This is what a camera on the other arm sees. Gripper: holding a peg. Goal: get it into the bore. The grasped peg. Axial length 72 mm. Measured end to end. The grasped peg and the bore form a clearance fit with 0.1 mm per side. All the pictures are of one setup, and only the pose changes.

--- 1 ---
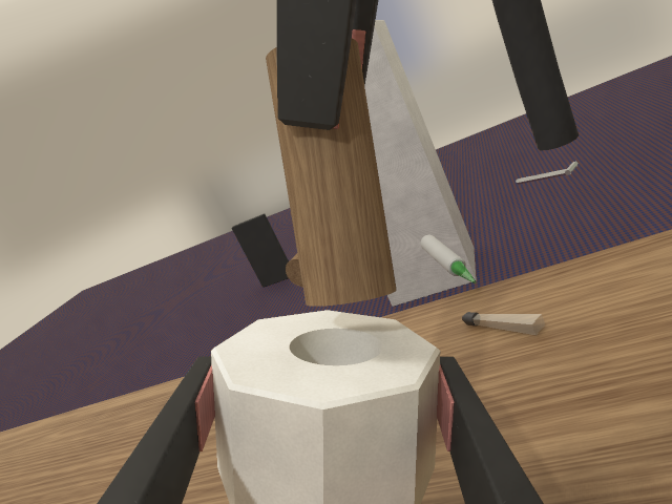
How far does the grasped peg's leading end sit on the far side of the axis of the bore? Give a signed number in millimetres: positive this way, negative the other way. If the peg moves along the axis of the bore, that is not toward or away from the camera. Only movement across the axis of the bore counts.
4.9
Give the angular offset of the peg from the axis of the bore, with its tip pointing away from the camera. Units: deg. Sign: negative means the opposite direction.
-11
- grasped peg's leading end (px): (351, 296)

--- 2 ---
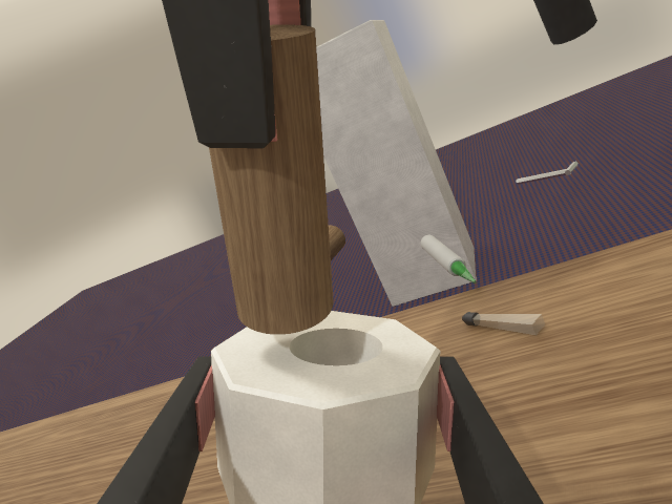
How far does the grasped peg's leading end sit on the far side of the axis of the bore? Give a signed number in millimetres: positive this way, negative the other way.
-1.8
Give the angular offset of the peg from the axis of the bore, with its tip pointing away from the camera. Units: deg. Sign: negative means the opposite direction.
16
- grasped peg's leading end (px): (285, 304)

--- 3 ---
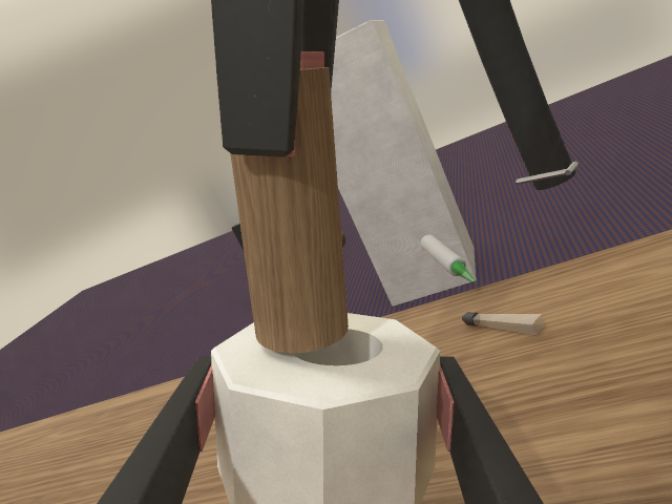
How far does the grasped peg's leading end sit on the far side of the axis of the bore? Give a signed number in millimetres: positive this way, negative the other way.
1.6
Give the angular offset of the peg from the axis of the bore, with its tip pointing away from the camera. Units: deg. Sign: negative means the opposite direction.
6
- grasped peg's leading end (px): (302, 329)

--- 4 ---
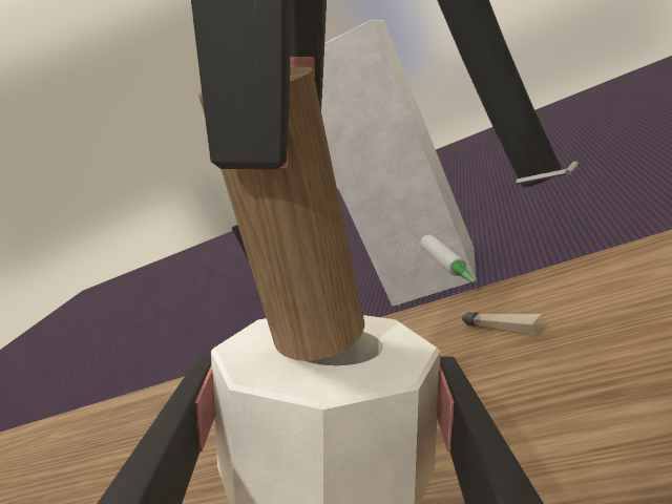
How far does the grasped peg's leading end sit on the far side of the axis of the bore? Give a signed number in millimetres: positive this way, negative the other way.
1.1
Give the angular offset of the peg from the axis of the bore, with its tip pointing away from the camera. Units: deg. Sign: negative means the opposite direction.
14
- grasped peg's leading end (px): (319, 330)

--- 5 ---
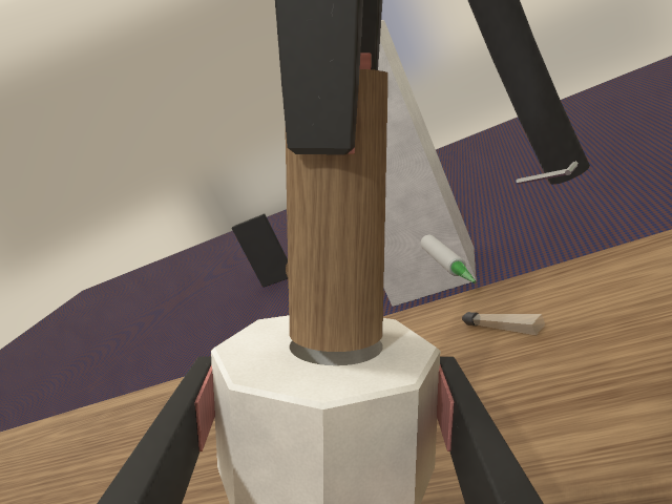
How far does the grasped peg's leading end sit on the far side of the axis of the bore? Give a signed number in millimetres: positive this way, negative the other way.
0.0
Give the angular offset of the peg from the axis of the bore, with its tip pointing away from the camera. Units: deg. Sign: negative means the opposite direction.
0
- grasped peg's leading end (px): (336, 332)
